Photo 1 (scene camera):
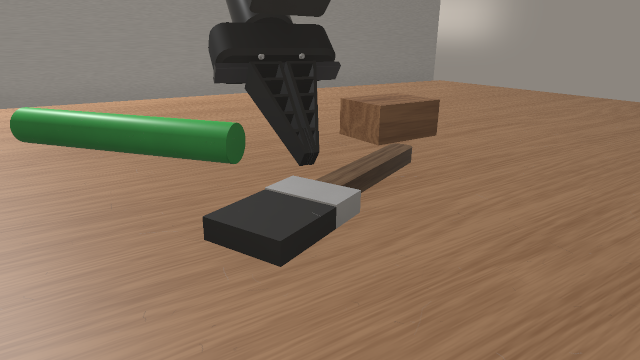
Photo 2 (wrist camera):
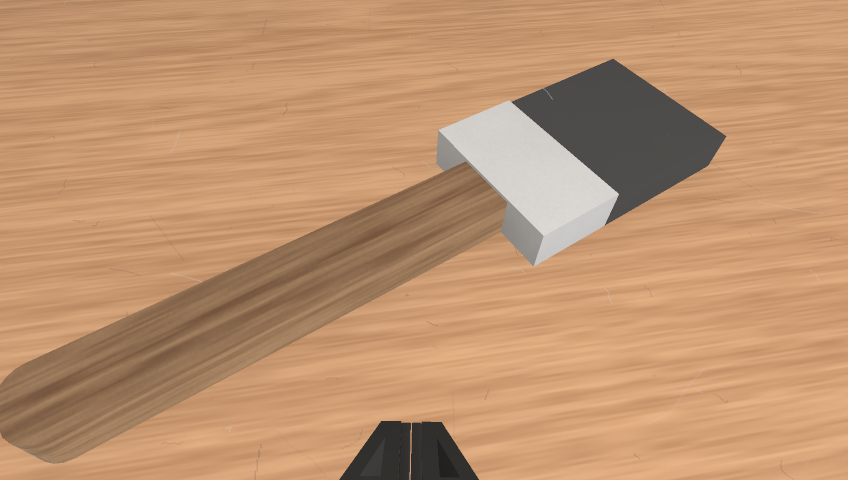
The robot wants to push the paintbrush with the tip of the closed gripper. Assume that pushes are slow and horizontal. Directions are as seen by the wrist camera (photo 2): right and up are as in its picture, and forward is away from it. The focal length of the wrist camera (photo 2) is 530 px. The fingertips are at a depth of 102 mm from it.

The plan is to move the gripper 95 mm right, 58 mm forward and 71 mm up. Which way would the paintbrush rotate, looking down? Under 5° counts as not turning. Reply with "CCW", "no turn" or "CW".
no turn
